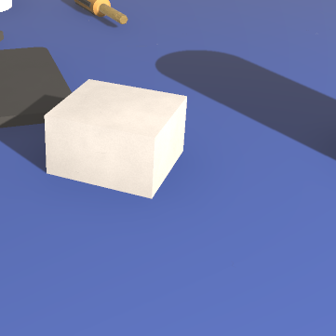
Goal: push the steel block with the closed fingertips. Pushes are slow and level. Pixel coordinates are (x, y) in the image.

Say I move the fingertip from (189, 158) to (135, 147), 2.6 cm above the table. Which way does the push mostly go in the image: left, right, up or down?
left

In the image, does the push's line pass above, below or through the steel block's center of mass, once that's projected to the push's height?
Below it

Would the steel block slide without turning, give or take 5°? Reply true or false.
false
